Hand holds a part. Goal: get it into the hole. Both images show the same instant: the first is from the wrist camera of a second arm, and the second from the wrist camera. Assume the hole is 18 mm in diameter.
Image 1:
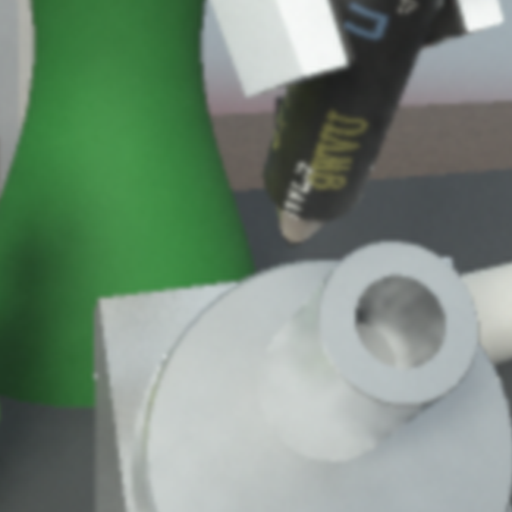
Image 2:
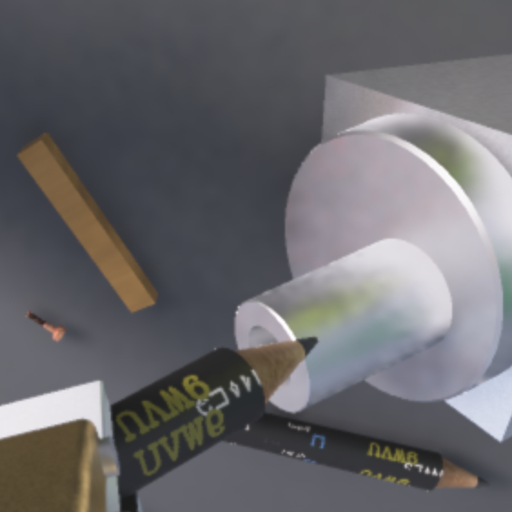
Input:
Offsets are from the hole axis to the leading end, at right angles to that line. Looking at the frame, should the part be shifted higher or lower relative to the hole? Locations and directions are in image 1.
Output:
Lower
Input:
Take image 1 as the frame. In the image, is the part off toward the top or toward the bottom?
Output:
Top
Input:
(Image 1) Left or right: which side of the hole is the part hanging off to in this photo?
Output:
left
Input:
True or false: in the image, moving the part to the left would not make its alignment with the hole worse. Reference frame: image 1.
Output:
False
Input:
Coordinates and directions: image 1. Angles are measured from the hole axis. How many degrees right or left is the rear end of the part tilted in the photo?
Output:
7° left.
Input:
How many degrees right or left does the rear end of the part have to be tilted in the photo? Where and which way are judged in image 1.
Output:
7° right.
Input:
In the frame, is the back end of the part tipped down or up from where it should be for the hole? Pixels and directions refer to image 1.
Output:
up
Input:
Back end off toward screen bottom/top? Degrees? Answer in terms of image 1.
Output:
Toward screen top, 7°
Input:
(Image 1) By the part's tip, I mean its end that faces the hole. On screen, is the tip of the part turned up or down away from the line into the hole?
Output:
down
